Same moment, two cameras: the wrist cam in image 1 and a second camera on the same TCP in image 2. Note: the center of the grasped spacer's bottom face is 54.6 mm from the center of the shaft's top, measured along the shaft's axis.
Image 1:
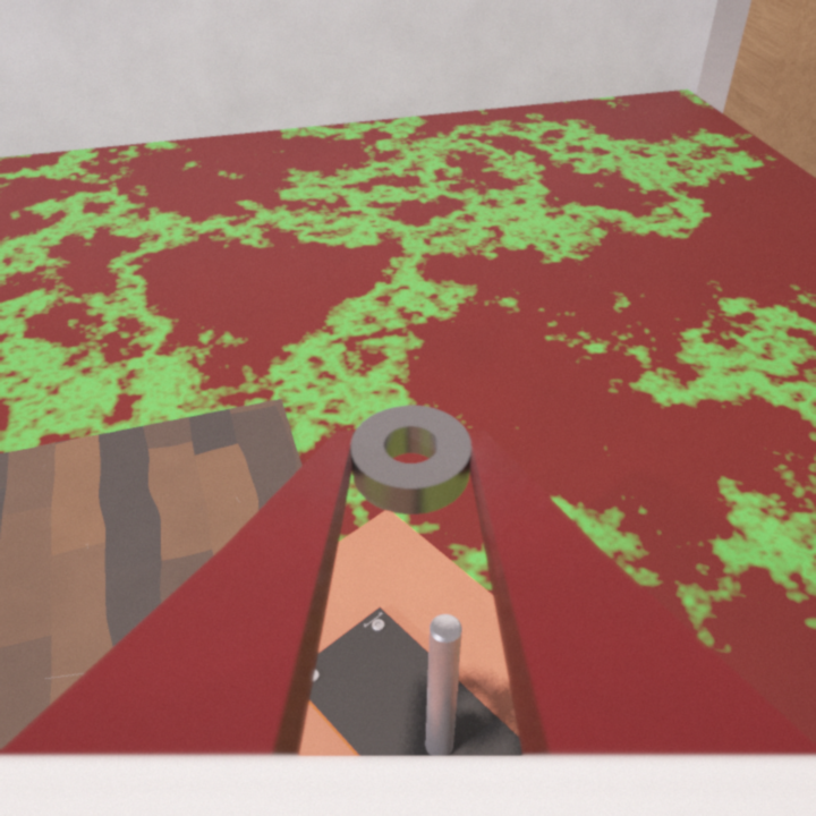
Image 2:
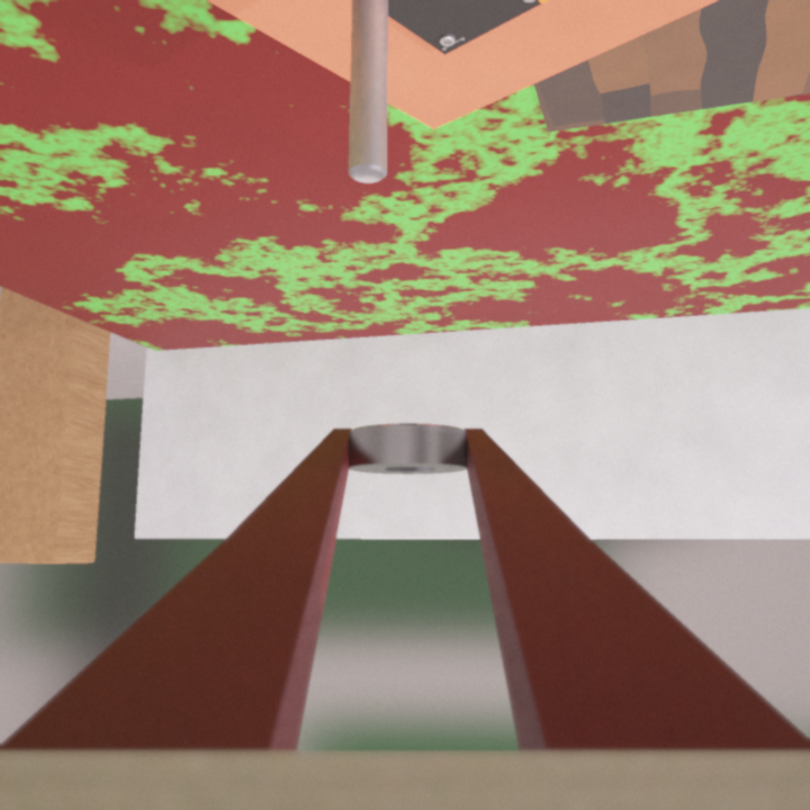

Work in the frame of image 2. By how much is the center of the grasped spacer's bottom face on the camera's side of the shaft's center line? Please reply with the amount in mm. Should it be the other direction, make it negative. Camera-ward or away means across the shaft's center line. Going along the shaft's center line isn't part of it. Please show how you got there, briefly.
Image 2: leading end at [408, 431], shaft at [367, 175]
Image 1: leading end at [411, 471], shaft at [445, 626]
Let g be the gap along the axis, d the offset away from image 2's camera, and s the offset to the right in image 2
s ≈ 8.7 mm
In image 2 it looks 48.5 mm out along the axis: 0.9 g + 0.43 d - 0.01 s = 48.5
In image 1 it looks 29.1 mm out along the axis: 0.56 g + 0.83 d - 0.04 s = 29.1
Solving: g = 54.7 mm, d = -1.4 mm
Answer: +1.4
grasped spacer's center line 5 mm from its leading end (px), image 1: [411, 453]
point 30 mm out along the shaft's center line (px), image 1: [450, 546]
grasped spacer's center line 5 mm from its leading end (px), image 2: [408, 456]
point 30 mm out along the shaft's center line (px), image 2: [365, 313]
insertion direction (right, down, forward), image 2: [0.00, -0.98, 0.18]
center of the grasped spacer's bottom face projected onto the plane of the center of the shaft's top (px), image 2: [409, 173]
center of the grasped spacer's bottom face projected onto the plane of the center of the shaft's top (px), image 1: [410, 630]
